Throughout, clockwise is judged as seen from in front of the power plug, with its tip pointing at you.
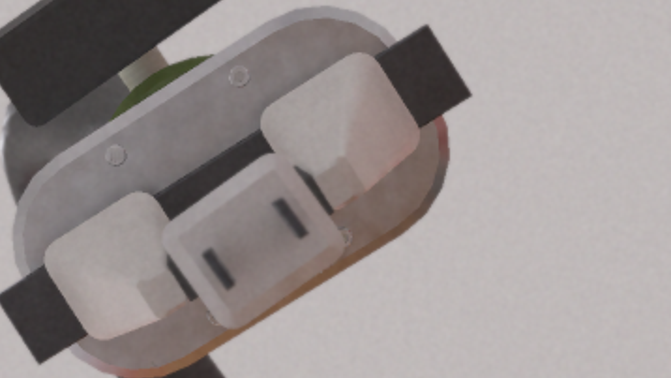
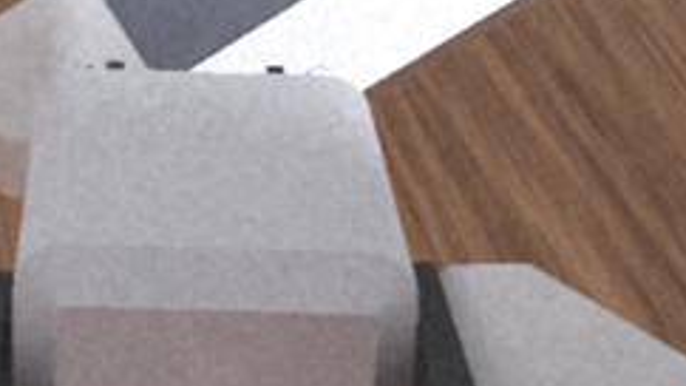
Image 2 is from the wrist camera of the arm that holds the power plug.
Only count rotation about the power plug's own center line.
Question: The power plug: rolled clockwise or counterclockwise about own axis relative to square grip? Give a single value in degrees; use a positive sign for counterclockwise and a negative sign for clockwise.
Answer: +3

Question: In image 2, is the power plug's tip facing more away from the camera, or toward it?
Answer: Away
